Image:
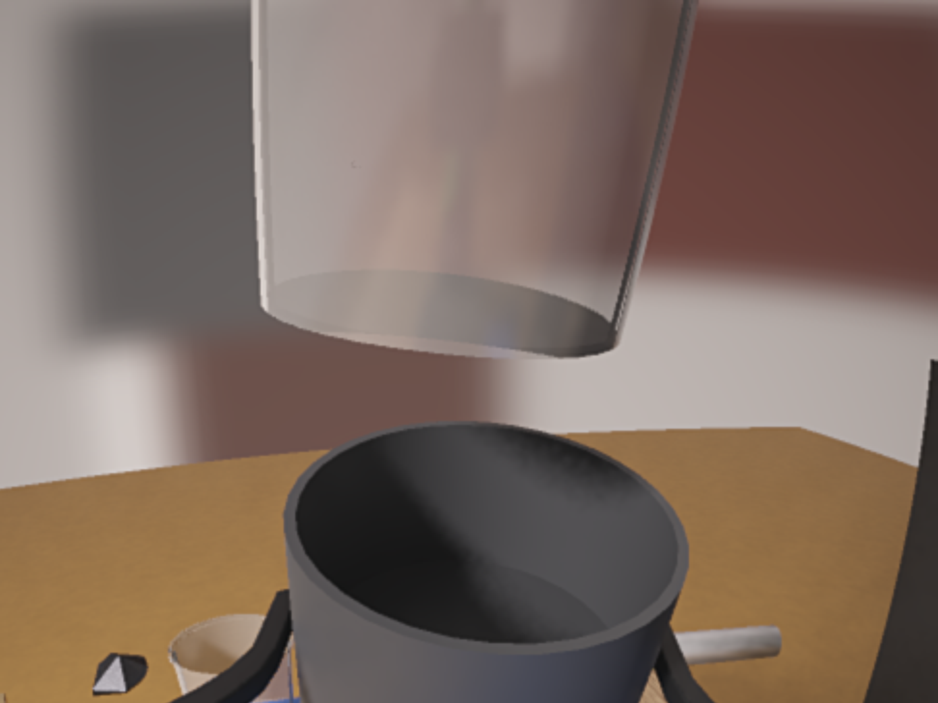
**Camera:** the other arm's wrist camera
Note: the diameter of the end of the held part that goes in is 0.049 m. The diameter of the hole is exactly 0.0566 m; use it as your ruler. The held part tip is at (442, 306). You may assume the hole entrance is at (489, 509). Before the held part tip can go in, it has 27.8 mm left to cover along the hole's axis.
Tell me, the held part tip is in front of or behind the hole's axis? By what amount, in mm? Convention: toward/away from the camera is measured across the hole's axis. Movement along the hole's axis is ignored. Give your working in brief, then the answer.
Tip at (442, 306), hole at (489, 509)
Gap along the axis ≈ 27.8 mm
Pushed straight in, it lands at (432, 480)
Its miss has a component of 23.7 px away from the viewer
Scale that way ≈ 3.43 px/mm
Offset = 23.7 / 3.43 = 6.9 mm
Answer: Behind, 6.9 mm
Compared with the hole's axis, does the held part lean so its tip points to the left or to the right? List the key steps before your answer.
Tip at (442, 306)
30 mm back along its center line: (464, 90)
If it were straight, that would be at (453, 88)
The difference has a component of 10.2 px to the right
At about 7.97 px/mm, that's 10.2 / 7.97 = 1.3 mm
Its tail end leans asin(1.3 / 30) = 2° that way, so its tip points to the left
Answer: Left
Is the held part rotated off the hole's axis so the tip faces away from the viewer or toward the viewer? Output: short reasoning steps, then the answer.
If it were straight, the held part would be seen about 74° from end-on
It's seen about 78° from end-on
Its tail end leans 78 - 74 = 4° away from the viewer, so its tip points toward the viewer
Answer: Toward
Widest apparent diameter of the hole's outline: 384 px
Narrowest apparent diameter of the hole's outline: 214 px
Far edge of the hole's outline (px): (491, 426)
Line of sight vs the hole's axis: 58 deg
